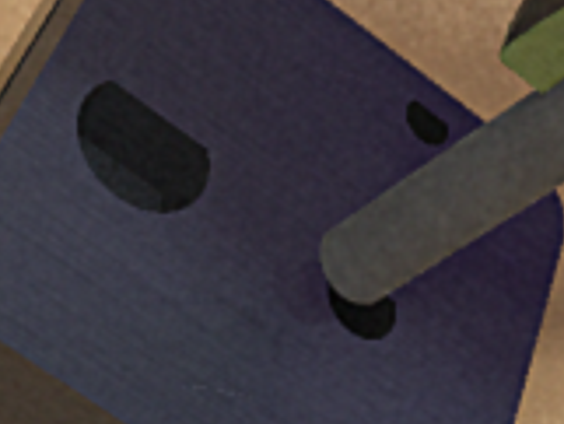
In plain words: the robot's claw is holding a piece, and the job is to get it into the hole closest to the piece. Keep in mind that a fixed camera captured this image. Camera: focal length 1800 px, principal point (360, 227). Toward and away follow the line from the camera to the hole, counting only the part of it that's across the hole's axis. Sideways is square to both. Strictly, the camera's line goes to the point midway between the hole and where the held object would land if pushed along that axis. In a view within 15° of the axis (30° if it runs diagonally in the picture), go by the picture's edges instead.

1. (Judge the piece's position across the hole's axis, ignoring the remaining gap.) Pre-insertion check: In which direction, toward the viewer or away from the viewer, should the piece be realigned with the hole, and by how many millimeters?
Away from the viewer, 8.8 mm
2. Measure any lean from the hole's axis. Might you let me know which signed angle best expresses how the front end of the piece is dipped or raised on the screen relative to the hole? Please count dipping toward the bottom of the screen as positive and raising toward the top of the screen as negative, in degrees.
-2°
